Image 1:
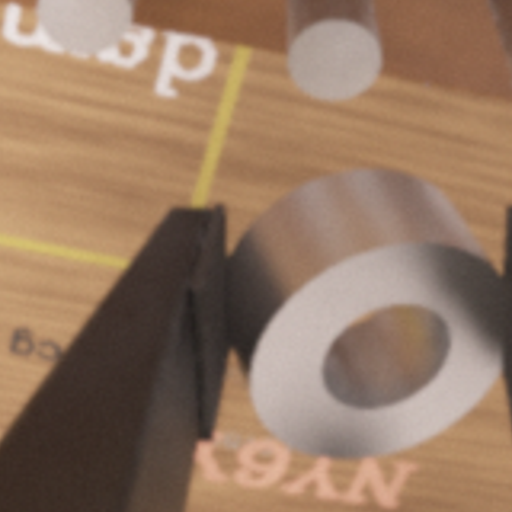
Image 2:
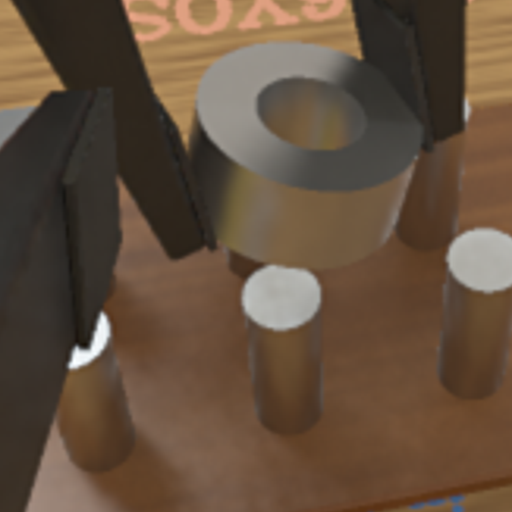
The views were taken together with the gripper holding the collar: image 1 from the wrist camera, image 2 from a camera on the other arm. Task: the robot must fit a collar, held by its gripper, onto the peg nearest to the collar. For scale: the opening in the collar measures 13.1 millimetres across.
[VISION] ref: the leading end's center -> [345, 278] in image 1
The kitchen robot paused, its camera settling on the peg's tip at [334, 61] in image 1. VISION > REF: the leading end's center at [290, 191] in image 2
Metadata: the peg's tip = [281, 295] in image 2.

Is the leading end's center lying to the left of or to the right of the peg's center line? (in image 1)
Left

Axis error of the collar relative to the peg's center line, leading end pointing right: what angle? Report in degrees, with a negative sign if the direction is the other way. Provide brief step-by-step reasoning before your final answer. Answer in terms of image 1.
Leading end at [345, 278]
10 mm back along its center line: [377, 339]
If it were straight, that would be at [350, 346]
The difference has a component of 27.1 px right
At about 10.34 px/mm, that's 27.1 / 10.34 = 2.6 mm
Its tail end leans asin(2.6 / 10) = 15° that way, so its leading end points left
Final answer: -15

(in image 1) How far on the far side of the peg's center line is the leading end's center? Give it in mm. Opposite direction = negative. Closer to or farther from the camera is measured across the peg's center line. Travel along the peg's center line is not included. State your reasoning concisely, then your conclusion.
Image 1: leading end at [345, 278], peg at [334, 61]
Image 2: leading end at [290, 191], peg at [281, 295]
Let g be the gap along the axis, d the offset away from image 1's camera, and s the offset to the right in image 1
s ≈ -0.9 mm
In image 1 it looks 22.2 mm out along the axis: 0.52 g + 0.86 d + 0.01 s = 22.2
In image 2 it looks 12.7 mm out along the axis: 0.56 g - 0.75 d + 0.36 s = 12.7
Solving: g = 32.0 mm, d = 6.5 mm
Final answer: 6.5
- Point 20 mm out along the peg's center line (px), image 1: [343, 156]
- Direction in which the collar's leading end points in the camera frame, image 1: [-0.33, -0.58, 0.74]
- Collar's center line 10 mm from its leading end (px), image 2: [306, 130]
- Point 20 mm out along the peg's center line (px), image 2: [275, 212]
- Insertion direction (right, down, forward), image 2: [0.00, 0.64, 0.77]
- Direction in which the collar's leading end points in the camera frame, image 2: [-0.21, 0.74, 0.64]
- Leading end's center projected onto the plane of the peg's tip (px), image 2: [298, 331]
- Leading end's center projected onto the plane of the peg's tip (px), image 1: [330, 106]

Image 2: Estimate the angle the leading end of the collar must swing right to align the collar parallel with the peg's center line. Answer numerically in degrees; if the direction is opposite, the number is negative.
13

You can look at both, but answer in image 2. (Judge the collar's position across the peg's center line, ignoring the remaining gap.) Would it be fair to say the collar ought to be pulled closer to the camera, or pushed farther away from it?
pushed

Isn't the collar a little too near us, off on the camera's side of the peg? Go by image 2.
Yes
